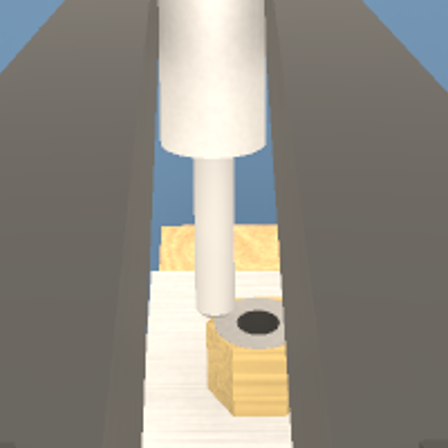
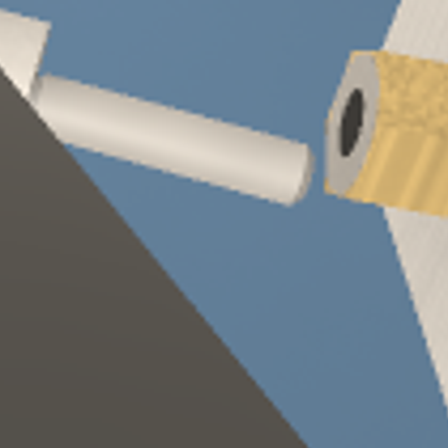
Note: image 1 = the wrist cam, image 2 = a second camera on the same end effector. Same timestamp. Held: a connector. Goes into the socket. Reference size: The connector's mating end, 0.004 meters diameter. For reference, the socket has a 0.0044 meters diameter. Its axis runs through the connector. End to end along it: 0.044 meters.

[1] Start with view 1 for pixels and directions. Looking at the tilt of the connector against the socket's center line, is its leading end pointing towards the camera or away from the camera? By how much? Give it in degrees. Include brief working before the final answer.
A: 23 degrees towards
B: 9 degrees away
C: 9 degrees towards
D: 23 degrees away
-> If it were straight, the connector would be seen about 56° from end-on
It's seen about 65° from end-on
Its tail end leans 65 - 56 = 9° away from the camera, so its leading end points towards the camera
=> C

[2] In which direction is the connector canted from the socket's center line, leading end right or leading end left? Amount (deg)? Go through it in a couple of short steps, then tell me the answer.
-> Leading end at [215, 312]
30 mm back along its center line: [211, 24]
If it were straight, that would be at [212, 39]
The difference has a component of 0.9 px left
At about 10.37 px/mm, that's 0.9 / 10.37 = 0.1 mm
Its tail end leans asin(0.1 / 30) = 0° that way
=> 0 degrees

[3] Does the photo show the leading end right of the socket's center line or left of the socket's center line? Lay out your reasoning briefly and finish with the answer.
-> Leading end at [215, 312], socket at [258, 322]
Gap along the axis ≈ 1.4 mm
Pushed straight in, it lands at [215, 324]
Its miss has a component of 42.6 px left
Scale that way ≈ 9.81 px/mm
Offset = 42.6 / 9.81 = 4.3 mm
=> left
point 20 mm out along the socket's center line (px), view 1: [258, 146]
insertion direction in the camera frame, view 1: [0.02, 0.95, 0.31]
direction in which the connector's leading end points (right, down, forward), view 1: [0.02, 0.99, 0.16]
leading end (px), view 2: [307, 177]
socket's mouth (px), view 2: [351, 122]
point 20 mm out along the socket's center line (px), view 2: [31, 61]
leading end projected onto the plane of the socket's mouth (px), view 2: [330, 182]
